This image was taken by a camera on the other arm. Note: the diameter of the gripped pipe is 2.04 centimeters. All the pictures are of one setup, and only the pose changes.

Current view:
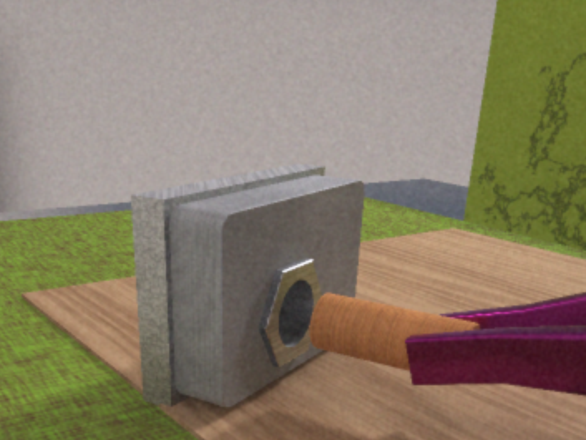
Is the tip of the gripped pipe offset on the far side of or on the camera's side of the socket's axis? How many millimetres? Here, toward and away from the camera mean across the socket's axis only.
Camera's side, 2.5 mm
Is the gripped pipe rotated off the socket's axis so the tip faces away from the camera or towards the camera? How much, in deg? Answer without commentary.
0 degrees
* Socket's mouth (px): [296, 313]

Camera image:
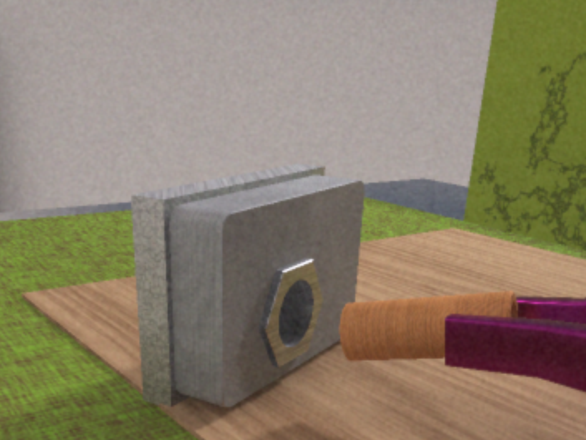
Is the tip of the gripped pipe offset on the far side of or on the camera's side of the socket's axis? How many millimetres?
Camera's side, 5.5 mm
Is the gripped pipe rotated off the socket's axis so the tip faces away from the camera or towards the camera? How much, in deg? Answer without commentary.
Towards, 2 degrees
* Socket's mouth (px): [296, 313]

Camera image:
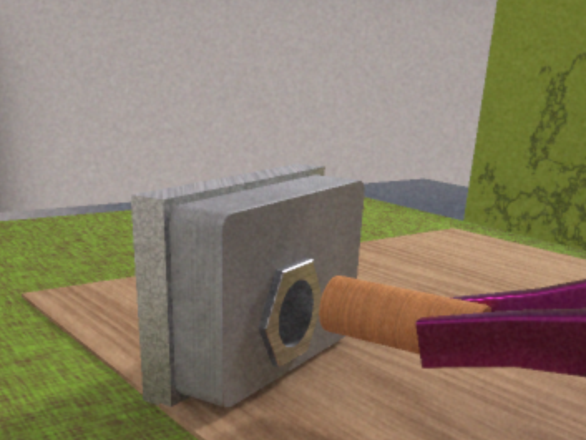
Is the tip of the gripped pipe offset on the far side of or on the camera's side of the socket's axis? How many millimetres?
Camera's side, 1.6 mm
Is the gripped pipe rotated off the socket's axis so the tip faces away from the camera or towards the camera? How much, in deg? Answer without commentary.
Away, 2 degrees
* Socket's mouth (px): [296, 313]

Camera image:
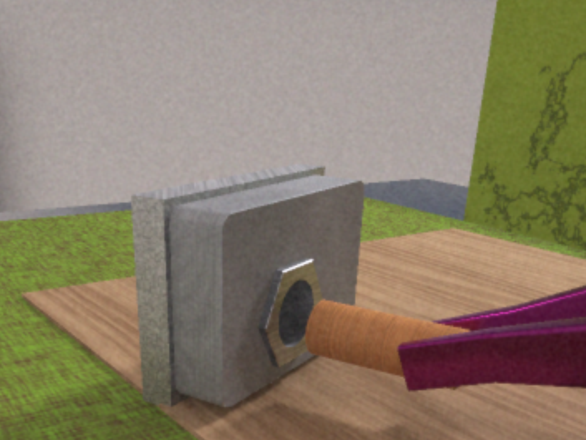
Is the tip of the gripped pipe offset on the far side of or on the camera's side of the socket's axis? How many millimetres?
0.0 mm
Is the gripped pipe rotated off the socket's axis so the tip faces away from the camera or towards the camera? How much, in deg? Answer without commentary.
0 degrees
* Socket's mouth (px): [296, 313]

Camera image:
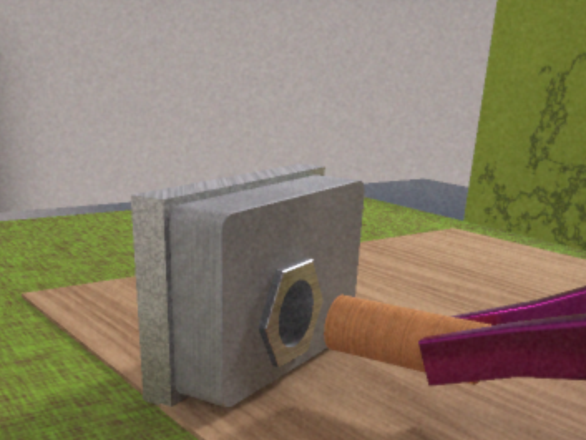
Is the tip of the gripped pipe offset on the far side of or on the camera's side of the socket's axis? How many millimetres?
Far side, 2.6 mm
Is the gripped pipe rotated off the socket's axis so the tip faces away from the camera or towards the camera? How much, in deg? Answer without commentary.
0 degrees
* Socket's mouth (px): [296, 313]

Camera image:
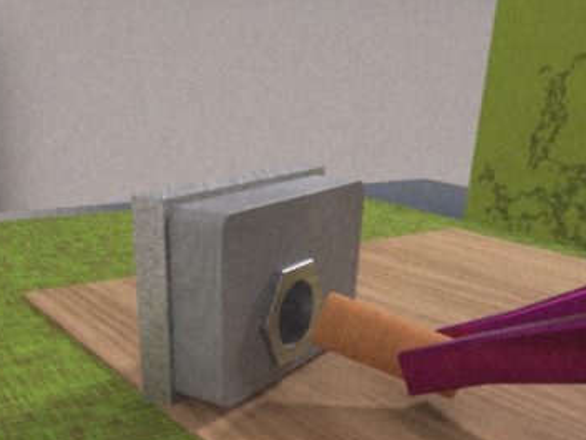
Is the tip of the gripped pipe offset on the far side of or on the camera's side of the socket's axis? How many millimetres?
Far side, 1.8 mm
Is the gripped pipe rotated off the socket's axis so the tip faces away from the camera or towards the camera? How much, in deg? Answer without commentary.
Towards, 17 degrees
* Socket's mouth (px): [296, 313]

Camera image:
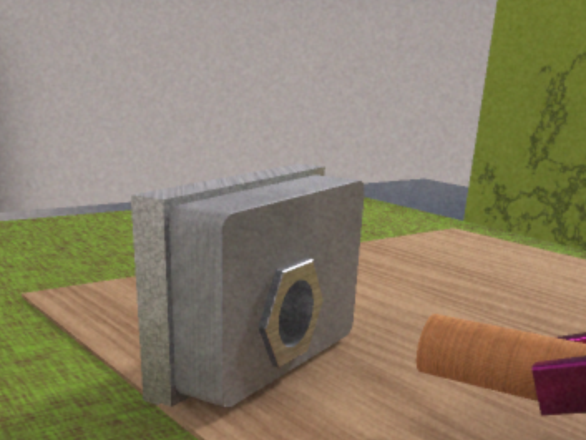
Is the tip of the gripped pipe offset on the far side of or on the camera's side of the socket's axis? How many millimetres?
0.0 mm
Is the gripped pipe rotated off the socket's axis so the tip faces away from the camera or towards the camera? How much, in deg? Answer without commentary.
0 degrees
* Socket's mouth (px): [296, 313]

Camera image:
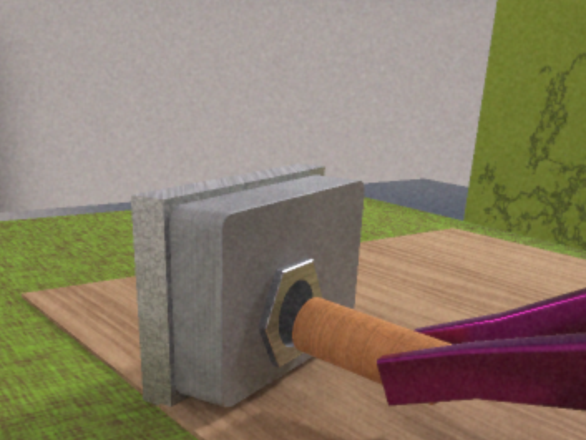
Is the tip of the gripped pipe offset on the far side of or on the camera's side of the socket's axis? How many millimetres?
Camera's side, 6.2 mm
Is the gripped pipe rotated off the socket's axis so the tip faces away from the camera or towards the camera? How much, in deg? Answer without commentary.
Away, 6 degrees
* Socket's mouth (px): [296, 313]
